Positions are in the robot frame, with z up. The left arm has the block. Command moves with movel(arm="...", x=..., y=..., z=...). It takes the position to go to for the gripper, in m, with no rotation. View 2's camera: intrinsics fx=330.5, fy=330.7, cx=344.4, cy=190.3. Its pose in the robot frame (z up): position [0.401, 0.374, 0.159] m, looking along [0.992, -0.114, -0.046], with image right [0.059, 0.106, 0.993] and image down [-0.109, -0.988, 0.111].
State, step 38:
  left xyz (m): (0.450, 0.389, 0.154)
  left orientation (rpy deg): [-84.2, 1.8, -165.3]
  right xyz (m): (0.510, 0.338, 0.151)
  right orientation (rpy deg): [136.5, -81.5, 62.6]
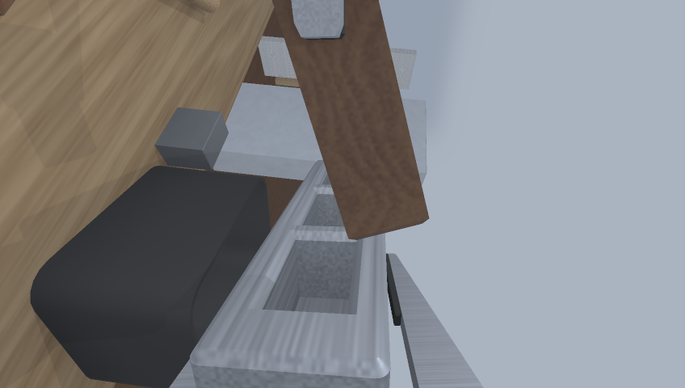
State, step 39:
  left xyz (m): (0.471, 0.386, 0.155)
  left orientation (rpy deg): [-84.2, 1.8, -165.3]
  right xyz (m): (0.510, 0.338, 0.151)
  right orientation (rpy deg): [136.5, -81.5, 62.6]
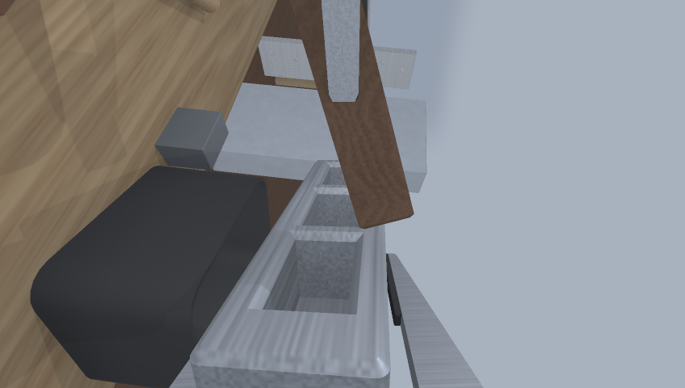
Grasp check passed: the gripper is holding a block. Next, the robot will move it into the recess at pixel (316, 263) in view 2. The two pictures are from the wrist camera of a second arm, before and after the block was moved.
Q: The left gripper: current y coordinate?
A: 0.386 m
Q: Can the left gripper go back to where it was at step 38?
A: movel(arm="left", x=0.450, y=0.389, z=0.154)
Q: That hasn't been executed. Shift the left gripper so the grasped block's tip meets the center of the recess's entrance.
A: movel(arm="left", x=0.470, y=0.371, z=0.141)
